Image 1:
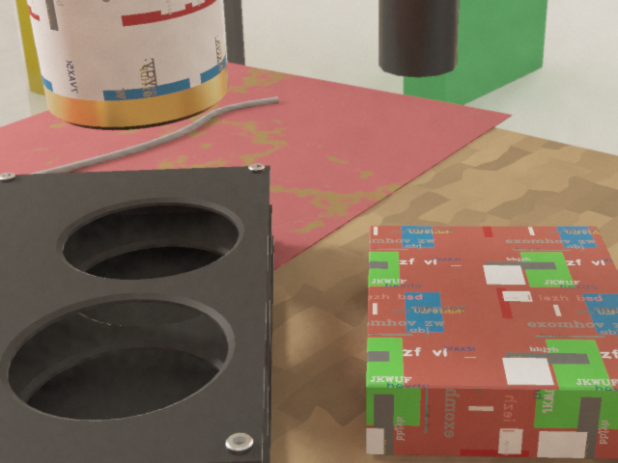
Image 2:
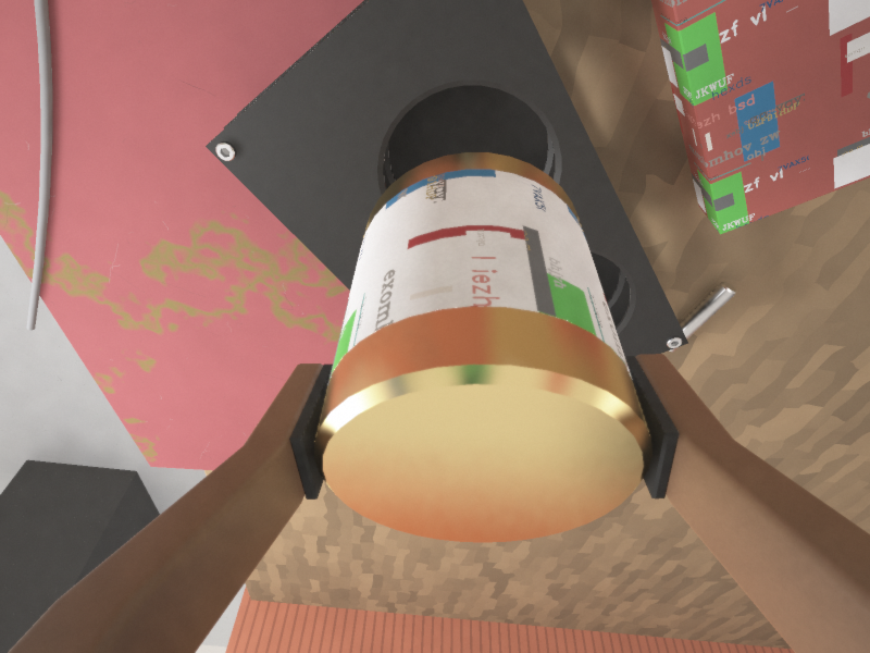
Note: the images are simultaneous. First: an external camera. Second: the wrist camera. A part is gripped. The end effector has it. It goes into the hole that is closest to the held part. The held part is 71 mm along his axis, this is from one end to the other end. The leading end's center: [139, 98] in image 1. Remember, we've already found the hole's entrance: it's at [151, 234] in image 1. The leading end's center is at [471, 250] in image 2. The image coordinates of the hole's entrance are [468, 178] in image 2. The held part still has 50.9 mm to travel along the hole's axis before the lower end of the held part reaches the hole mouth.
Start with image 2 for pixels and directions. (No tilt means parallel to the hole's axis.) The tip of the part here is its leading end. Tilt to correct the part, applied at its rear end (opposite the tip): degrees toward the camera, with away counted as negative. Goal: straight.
2.7°
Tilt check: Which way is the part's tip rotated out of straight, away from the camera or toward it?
The tip is rotated 2.7° toward the camera.
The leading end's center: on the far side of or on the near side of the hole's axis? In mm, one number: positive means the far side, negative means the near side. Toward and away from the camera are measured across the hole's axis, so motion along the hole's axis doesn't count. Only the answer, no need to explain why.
-1.9
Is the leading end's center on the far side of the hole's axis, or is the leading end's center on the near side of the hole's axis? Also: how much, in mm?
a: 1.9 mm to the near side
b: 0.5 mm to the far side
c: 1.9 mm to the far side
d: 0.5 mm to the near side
a
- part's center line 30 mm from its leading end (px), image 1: [127, 11]
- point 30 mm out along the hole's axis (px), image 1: [142, 157]
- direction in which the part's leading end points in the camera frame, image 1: [0.05, 0.88, 0.47]
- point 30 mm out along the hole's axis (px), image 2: [469, 219]
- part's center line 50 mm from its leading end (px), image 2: [475, 390]
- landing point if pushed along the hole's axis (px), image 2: [468, 173]
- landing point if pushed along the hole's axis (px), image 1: [154, 232]
